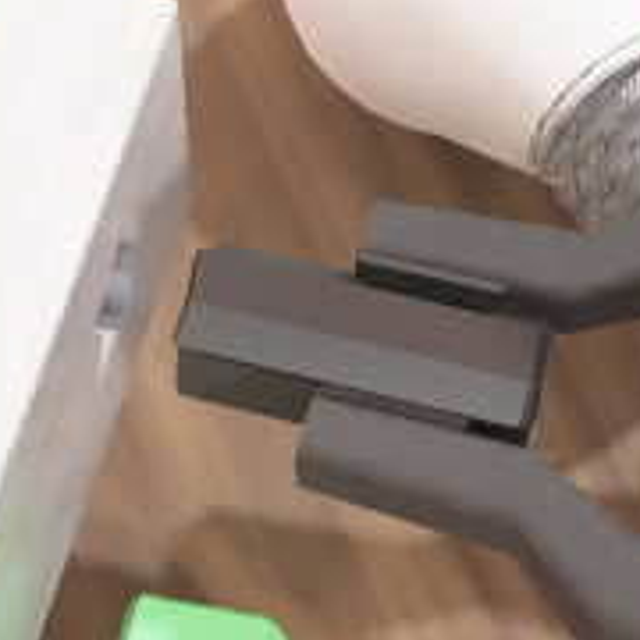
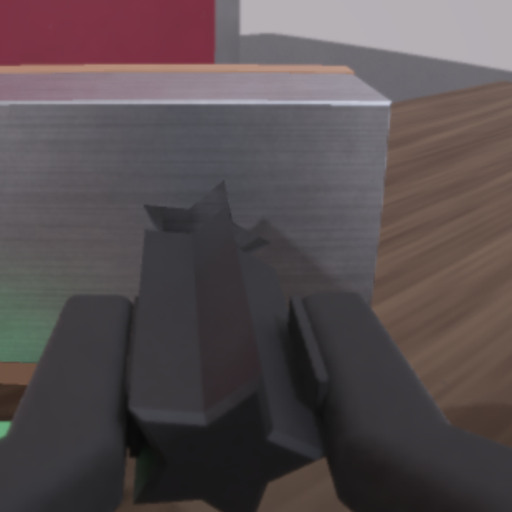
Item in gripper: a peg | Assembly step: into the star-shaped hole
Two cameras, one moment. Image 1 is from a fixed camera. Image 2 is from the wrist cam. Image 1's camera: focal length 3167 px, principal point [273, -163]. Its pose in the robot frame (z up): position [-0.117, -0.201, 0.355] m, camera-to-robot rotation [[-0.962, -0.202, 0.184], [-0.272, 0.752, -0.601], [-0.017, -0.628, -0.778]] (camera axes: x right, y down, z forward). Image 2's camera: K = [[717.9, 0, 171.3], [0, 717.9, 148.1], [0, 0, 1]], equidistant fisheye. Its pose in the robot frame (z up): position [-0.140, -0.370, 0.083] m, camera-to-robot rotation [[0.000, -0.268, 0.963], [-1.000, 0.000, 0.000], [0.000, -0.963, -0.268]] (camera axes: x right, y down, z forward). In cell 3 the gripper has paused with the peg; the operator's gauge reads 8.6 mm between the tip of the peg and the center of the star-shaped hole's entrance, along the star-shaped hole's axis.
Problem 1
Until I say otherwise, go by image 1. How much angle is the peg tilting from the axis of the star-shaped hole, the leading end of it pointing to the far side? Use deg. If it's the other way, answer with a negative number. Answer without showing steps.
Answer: 0
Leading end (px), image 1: [190, 310]
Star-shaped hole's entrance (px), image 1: [117, 294]
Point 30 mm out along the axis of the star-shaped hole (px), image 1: [372, 355]
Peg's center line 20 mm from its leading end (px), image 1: [360, 351]
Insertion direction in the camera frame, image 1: [-0.96, -0.20, 0.18]
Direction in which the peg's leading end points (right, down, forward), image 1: [-0.96, -0.20, 0.18]
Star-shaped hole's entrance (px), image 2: [200, 243]
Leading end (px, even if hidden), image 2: [203, 266]
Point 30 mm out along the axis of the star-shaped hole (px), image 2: [210, 352]
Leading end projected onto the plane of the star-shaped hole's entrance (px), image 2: [200, 241]
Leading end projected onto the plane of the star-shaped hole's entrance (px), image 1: [117, 293]
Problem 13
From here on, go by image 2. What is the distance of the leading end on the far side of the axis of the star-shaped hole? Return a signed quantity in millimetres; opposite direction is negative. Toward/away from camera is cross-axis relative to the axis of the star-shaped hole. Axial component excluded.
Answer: -0.3
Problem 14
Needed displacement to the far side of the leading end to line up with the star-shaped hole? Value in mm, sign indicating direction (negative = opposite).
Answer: +0.3
